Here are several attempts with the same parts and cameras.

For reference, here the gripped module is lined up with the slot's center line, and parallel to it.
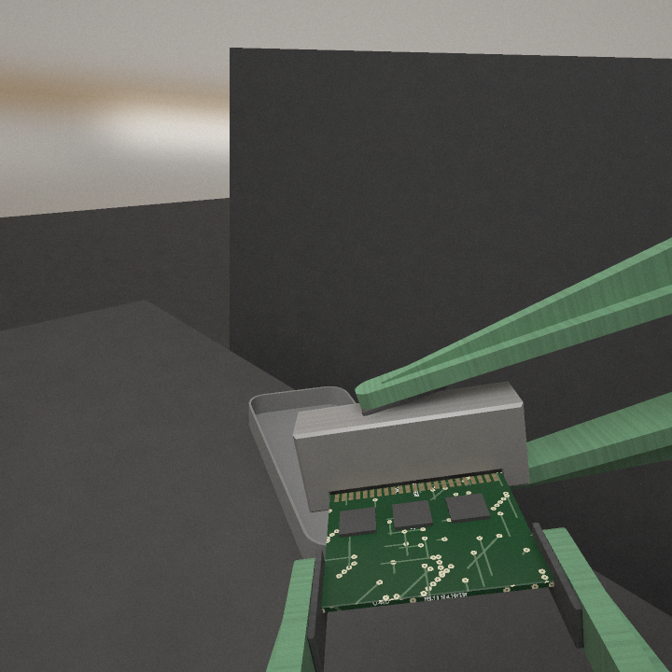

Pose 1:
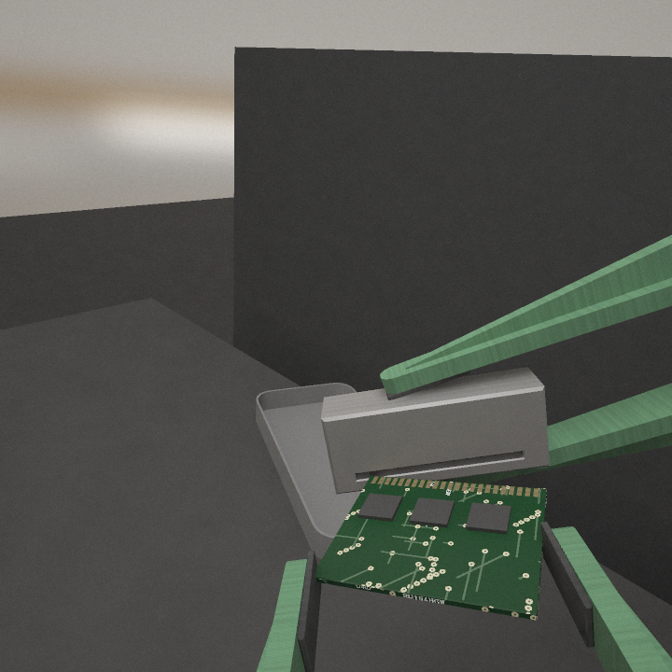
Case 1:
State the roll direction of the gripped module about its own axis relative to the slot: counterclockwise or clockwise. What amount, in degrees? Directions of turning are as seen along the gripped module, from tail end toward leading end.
0°
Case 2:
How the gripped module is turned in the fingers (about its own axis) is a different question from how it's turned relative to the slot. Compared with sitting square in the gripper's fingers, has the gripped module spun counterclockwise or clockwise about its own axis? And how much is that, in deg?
0°
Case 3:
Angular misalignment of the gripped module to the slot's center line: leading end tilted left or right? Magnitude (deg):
right, 21°
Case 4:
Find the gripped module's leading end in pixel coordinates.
(453, 483)
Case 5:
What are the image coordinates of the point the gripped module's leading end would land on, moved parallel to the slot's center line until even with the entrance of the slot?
(447, 467)
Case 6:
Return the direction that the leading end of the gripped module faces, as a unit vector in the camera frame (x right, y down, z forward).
[0.38, -0.34, 0.86]

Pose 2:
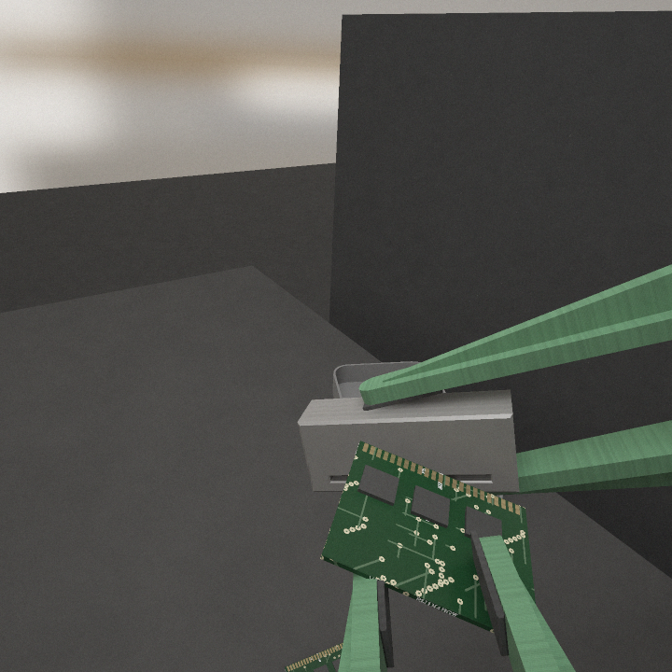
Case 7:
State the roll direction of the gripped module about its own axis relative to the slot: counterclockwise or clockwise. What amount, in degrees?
clockwise, 29°
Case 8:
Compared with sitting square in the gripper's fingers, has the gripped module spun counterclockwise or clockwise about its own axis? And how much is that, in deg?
clockwise, 28°
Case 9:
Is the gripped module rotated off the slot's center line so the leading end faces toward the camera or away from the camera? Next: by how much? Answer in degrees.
toward, 4°
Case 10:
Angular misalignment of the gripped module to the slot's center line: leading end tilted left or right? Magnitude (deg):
left, 1°
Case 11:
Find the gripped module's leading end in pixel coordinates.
(440, 475)
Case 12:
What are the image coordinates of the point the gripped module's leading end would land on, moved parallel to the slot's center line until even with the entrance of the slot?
(442, 459)
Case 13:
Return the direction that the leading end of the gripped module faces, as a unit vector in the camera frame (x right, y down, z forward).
[0.24, -0.42, 0.88]

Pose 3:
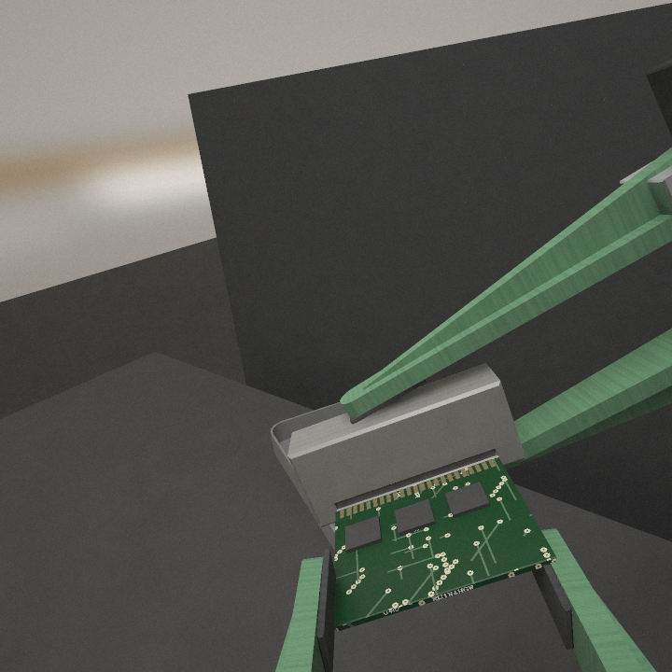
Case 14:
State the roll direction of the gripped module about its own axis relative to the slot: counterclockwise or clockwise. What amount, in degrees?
0°
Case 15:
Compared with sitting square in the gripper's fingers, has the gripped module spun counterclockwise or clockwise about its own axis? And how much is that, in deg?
counterclockwise, 12°
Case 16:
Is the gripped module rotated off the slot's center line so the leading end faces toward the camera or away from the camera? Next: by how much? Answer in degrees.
0°
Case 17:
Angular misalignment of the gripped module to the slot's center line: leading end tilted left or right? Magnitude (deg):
0°
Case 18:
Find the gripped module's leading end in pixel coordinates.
(416, 486)
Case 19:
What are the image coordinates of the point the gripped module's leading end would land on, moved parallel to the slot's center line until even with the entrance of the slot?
(414, 480)
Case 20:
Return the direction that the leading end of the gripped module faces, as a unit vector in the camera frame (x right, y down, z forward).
[0.01, -0.27, 0.96]

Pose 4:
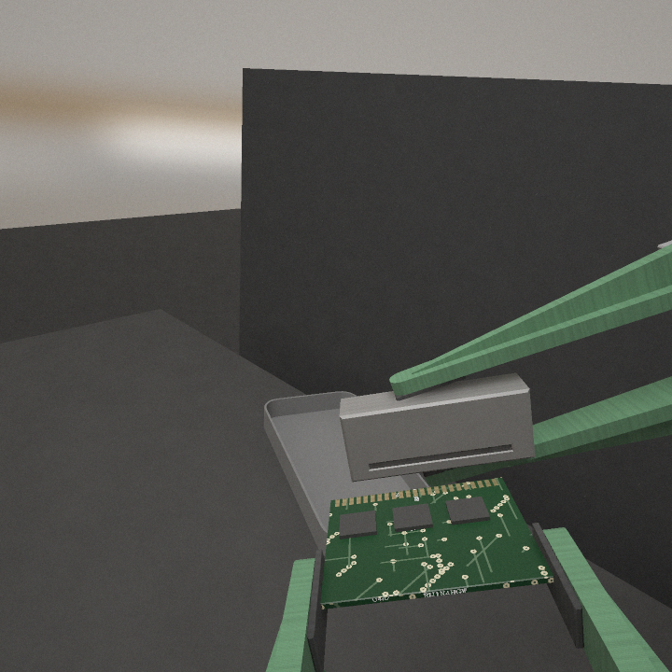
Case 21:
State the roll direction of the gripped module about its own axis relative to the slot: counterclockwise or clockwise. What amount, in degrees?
0°
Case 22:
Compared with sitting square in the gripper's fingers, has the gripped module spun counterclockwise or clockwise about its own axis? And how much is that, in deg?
0°
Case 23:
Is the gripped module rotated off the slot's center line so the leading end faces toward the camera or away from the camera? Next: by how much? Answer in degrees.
away, 3°
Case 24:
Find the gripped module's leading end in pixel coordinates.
(415, 491)
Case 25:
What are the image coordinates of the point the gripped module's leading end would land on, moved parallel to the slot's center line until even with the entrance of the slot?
(405, 439)
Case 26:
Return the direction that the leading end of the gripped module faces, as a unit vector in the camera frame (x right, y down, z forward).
[0.04, -0.23, 0.97]

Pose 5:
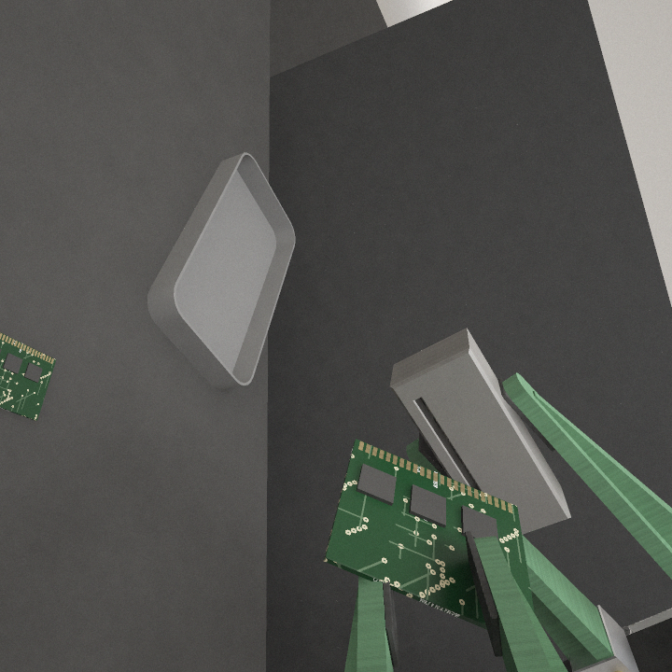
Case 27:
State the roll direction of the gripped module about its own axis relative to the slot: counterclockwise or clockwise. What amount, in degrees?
counterclockwise, 36°
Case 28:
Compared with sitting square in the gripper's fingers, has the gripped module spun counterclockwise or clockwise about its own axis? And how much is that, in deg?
clockwise, 30°
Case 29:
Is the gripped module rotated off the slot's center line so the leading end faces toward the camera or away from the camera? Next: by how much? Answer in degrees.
toward, 4°
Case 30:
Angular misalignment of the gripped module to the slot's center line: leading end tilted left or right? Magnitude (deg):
right, 1°
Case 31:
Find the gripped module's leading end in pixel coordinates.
(435, 473)
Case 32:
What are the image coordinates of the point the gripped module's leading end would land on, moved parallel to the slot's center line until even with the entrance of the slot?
(435, 450)
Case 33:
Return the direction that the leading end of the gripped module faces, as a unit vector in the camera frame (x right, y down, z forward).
[0.19, -0.43, 0.88]

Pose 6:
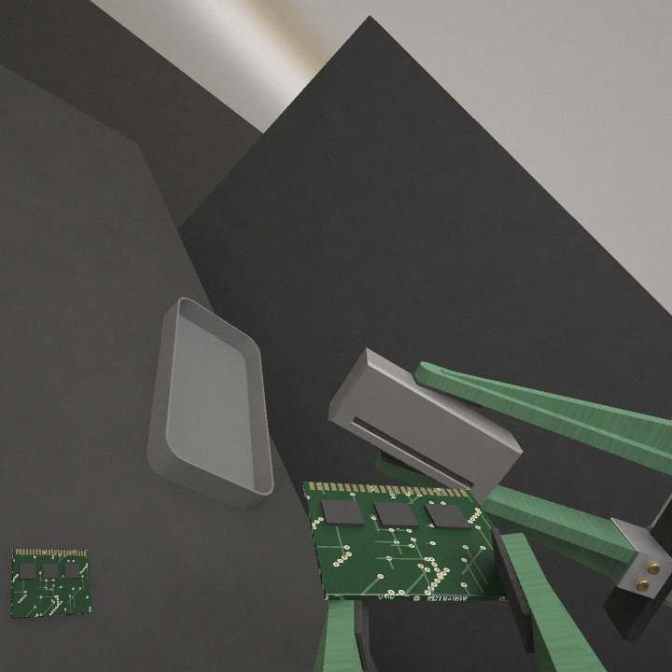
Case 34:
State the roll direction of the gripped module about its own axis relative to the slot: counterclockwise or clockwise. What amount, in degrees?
counterclockwise, 22°
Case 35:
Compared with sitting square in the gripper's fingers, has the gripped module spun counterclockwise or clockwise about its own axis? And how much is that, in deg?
clockwise, 19°
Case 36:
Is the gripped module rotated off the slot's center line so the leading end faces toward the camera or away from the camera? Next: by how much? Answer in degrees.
toward, 3°
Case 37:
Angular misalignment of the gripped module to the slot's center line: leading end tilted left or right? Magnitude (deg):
left, 10°
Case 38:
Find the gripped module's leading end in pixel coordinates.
(388, 487)
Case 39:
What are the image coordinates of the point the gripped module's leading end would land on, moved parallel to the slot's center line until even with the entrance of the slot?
(381, 433)
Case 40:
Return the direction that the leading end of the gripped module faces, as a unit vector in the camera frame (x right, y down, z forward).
[-0.16, -0.29, 0.94]

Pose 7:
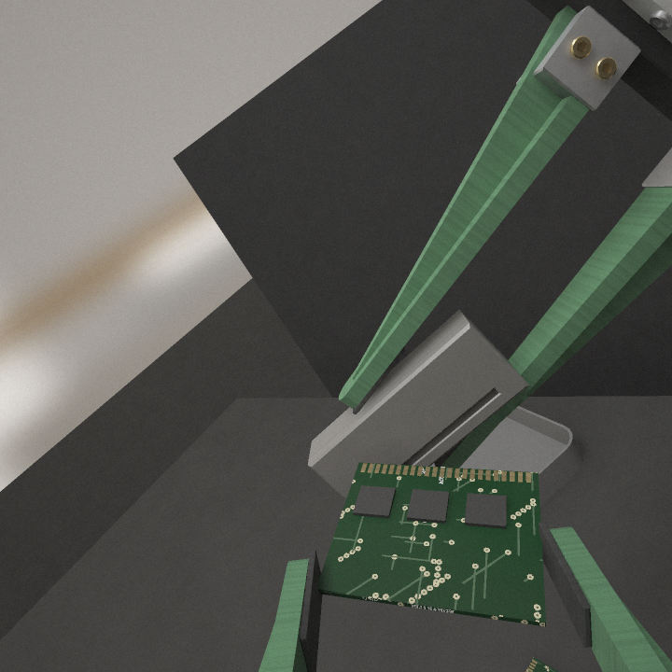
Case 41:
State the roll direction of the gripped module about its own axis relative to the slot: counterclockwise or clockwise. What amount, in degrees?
clockwise, 36°
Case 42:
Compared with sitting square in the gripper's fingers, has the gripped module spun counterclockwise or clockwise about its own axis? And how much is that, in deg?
0°
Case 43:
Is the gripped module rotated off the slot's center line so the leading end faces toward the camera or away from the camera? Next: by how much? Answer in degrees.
toward, 10°
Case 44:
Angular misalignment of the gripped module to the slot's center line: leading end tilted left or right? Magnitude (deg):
right, 17°
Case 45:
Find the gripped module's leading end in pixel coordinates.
(444, 468)
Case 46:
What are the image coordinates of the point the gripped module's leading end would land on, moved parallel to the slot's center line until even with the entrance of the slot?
(438, 450)
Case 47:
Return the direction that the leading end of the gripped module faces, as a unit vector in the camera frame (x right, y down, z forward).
[0.27, -0.50, 0.82]
